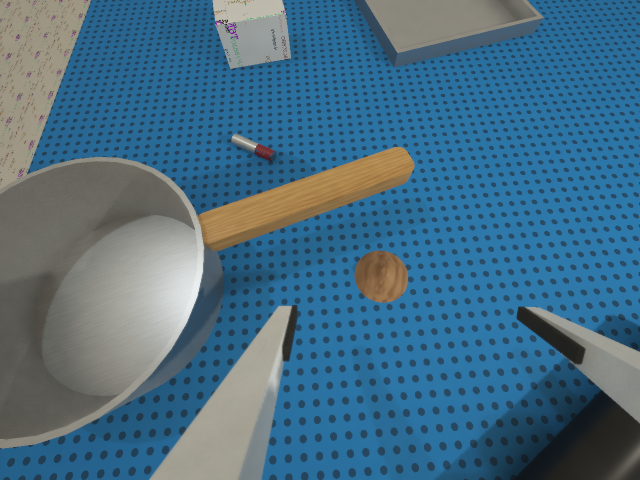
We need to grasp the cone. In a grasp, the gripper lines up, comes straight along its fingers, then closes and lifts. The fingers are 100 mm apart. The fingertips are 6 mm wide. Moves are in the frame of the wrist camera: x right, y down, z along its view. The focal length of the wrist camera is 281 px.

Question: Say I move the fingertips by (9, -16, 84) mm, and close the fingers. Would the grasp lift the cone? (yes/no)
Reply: no
